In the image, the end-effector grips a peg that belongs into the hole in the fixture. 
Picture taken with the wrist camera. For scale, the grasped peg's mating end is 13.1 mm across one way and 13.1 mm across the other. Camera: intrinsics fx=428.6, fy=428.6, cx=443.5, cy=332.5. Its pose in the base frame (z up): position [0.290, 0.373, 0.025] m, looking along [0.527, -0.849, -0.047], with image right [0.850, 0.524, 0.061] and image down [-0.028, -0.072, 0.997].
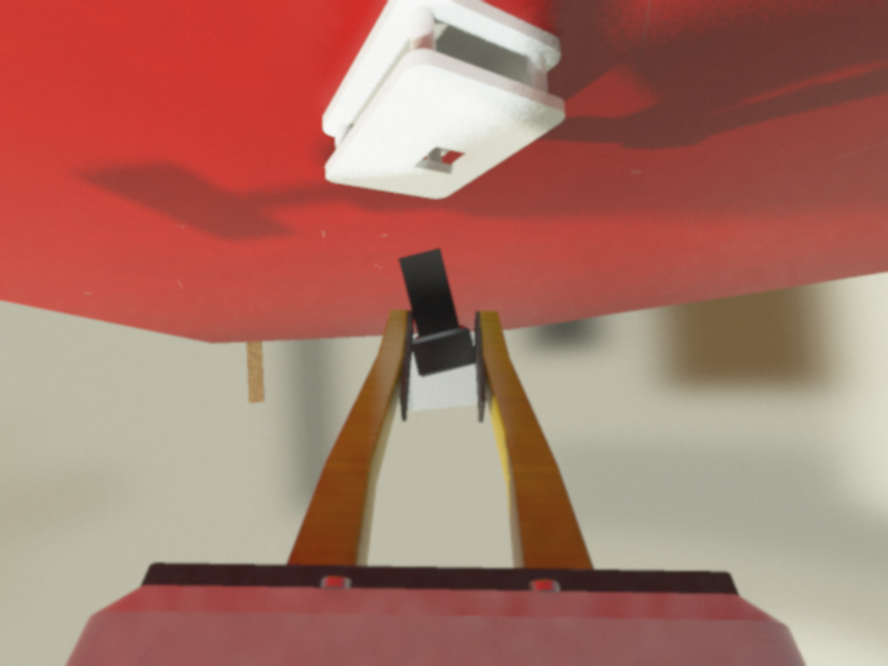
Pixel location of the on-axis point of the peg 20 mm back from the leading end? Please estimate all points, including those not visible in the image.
(435, 317)

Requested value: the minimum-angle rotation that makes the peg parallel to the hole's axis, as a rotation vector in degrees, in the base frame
[0, -12, 0]

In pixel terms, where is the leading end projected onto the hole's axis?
(449, 242)

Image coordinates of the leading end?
(420, 255)

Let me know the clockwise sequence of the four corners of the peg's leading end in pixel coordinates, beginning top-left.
(398, 258), (440, 247), (439, 252), (401, 262)

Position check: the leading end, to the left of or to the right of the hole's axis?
left

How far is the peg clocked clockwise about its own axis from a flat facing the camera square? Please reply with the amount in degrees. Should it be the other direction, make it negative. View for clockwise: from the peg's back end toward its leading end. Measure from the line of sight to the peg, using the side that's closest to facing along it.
0

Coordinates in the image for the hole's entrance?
(444, 161)

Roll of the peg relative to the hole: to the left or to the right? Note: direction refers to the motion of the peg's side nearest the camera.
left

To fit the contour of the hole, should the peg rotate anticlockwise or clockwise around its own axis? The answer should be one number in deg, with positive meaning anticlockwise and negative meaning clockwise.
-32

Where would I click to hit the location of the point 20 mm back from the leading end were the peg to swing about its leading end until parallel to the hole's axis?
(423, 318)

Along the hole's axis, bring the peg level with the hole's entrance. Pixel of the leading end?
(415, 182)

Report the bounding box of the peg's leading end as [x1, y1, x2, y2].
[398, 247, 440, 262]

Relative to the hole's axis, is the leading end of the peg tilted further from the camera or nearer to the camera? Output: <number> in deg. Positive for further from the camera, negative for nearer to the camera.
-6

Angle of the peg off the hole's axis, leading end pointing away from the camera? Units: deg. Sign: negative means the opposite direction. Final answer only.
-6

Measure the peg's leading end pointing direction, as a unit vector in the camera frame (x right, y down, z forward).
[-0.24, -0.97, -0.06]

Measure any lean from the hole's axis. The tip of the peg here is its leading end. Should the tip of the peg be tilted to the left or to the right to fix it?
The tip should be tilted to the right.

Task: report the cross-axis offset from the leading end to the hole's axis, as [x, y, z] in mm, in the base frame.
[0.5, 16.4, 0.0]

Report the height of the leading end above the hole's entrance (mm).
23

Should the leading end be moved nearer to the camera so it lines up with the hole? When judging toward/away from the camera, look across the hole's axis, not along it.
yes

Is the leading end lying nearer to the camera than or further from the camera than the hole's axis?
further

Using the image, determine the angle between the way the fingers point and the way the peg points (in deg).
50
